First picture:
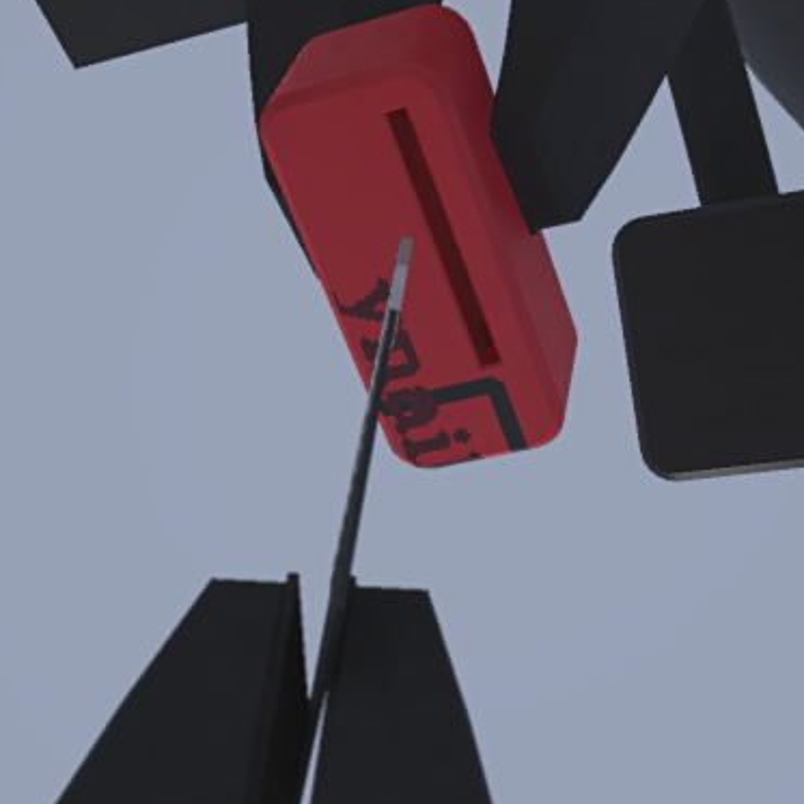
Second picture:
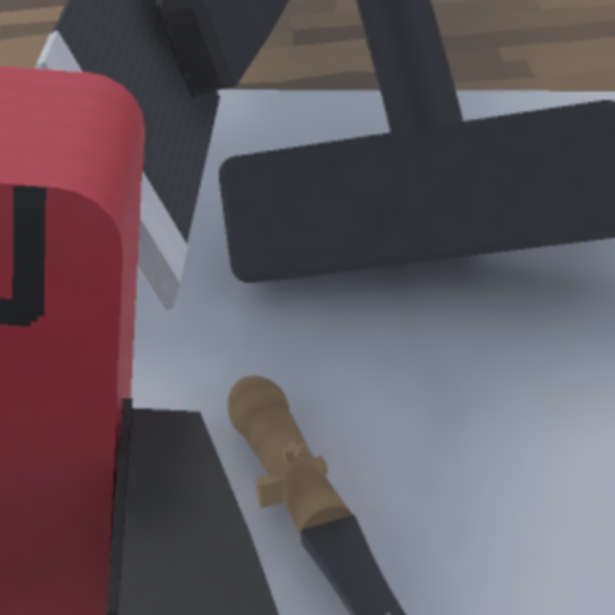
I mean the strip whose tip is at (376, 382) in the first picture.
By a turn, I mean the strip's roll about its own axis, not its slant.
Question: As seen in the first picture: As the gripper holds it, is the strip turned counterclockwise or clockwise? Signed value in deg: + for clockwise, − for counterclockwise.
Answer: 10.7

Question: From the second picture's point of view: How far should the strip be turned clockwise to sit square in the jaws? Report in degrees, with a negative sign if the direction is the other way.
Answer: 10.7

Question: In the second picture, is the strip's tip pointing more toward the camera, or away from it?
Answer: toward

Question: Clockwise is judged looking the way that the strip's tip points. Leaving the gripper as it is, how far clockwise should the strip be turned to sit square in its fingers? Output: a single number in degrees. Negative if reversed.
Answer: -10.7
